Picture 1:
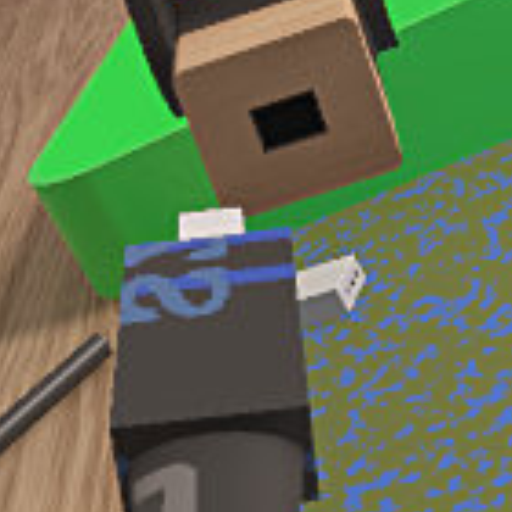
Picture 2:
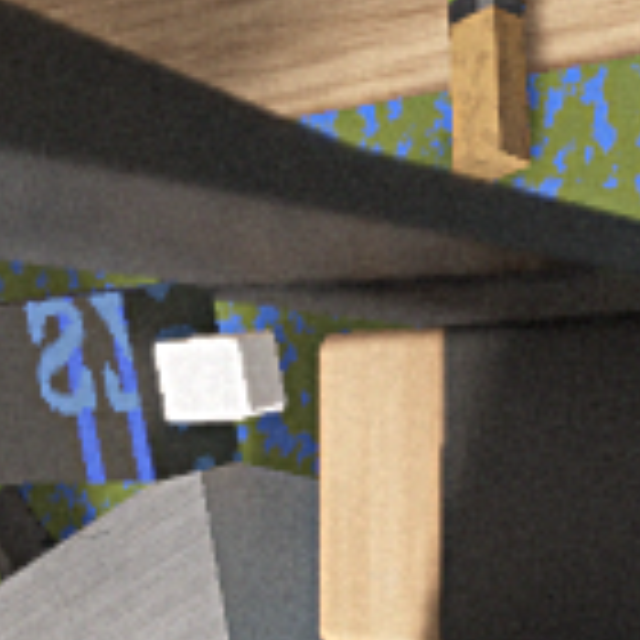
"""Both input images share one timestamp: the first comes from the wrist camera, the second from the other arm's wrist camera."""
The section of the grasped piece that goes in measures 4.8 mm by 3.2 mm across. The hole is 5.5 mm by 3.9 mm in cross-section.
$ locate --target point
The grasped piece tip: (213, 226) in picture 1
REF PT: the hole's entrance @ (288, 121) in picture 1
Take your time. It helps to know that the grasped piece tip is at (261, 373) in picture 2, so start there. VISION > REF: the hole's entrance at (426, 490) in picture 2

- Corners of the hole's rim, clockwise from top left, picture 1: (251, 111), (311, 91), (325, 131), (265, 150)
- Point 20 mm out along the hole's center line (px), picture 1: (298, 218)
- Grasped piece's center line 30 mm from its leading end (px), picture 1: (215, 441)
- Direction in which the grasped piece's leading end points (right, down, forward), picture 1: [-0.01, -0.38, 0.93]
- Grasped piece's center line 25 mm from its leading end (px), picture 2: (47, 386)
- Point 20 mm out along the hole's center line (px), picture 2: (212, 489)
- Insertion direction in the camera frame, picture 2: [0.69, 0.01, -0.72]
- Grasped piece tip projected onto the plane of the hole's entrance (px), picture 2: (432, 363)
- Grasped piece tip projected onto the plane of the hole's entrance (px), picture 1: (213, 150)
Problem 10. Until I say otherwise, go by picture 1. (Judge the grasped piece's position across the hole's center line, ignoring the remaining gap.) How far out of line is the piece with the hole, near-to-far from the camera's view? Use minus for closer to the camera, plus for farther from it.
+2 mm
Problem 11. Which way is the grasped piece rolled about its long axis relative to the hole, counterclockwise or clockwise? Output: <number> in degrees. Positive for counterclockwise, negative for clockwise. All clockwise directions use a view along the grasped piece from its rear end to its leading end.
-12
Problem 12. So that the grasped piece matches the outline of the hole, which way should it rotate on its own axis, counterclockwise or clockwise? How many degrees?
Counterclockwise, 12 deg
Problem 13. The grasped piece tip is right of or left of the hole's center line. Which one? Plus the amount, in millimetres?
Left, 7 mm
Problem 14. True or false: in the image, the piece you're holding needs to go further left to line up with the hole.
False
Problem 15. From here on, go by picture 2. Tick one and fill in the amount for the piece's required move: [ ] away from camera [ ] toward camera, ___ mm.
Toward camera, 1 mm
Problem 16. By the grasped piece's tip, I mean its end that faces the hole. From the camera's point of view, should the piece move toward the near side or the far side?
Toward the near side.
